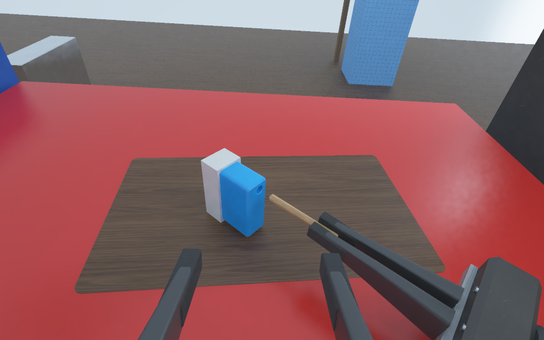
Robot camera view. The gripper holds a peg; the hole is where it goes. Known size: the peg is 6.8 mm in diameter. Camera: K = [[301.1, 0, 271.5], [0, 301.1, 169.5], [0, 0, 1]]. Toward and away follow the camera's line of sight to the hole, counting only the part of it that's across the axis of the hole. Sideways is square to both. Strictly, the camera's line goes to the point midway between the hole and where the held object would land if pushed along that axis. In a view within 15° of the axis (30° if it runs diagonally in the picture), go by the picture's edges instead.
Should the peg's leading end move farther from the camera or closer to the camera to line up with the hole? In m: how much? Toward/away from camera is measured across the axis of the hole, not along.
0.0025 m closer
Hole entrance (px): [259, 190]
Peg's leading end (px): [270, 196]
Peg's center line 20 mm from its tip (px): [286, 206]
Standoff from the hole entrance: 0.0129 m
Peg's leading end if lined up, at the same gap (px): [269, 196]
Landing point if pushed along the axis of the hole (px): [260, 190]
